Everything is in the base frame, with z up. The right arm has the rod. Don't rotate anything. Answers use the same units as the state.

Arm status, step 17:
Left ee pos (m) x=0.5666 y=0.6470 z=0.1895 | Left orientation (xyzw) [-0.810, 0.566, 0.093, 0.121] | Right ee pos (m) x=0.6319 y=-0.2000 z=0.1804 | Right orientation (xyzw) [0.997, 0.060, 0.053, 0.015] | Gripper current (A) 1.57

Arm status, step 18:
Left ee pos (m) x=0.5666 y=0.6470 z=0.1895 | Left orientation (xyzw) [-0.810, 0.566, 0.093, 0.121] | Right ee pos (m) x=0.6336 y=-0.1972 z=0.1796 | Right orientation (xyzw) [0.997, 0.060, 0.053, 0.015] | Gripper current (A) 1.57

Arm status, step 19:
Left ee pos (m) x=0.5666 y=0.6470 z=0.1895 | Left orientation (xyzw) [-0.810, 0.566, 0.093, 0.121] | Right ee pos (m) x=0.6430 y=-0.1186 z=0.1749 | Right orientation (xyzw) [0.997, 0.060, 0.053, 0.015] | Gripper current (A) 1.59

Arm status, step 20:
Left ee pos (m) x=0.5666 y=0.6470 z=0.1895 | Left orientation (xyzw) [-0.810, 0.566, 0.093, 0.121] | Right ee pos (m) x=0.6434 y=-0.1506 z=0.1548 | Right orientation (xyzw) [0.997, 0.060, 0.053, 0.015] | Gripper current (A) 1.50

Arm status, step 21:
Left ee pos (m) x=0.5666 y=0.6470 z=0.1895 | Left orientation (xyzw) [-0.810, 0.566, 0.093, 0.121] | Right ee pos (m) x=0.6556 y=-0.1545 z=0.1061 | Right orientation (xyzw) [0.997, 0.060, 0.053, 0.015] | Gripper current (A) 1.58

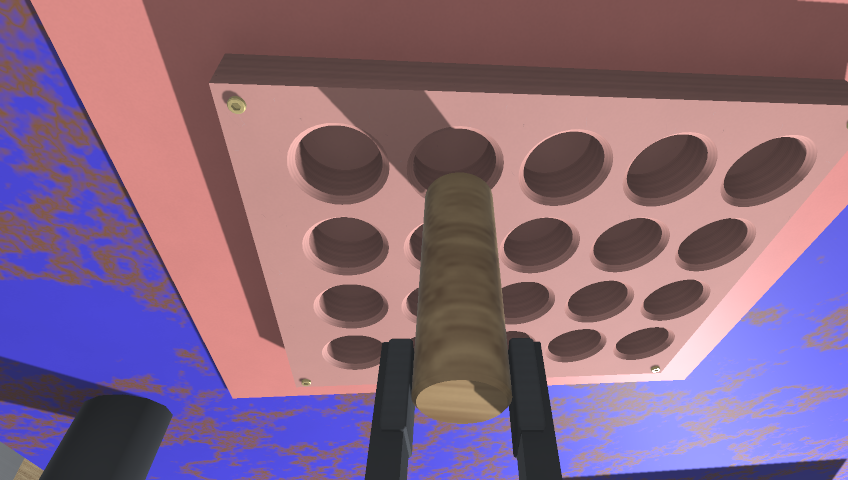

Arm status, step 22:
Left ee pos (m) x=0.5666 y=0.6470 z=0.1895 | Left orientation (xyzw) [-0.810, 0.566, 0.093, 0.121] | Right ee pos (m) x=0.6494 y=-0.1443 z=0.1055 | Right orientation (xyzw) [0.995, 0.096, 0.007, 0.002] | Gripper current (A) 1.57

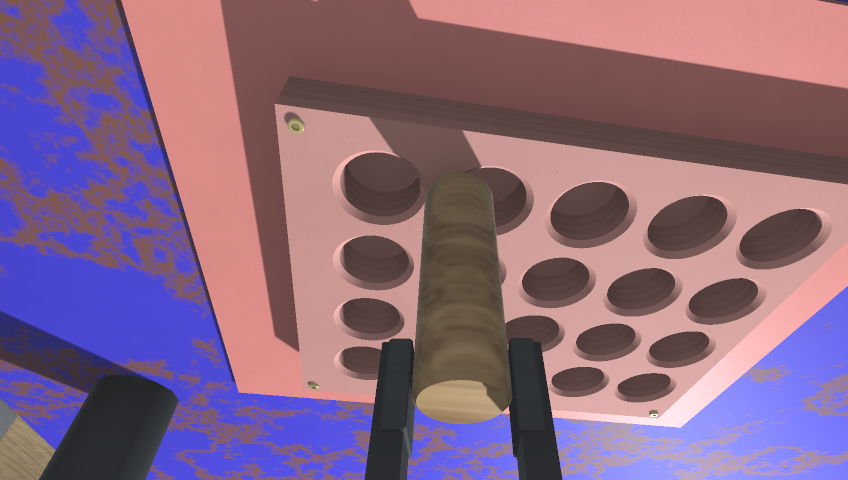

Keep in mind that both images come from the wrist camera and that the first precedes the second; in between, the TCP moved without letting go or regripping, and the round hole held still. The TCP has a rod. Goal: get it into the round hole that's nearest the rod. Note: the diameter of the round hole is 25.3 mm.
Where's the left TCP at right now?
x=0.5666 y=0.6470 z=0.1895
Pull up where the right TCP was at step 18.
x=0.6336 y=-0.1972 z=0.1796
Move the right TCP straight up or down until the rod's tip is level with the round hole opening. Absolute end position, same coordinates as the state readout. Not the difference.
x=0.6494 y=-0.1443 z=0.1026
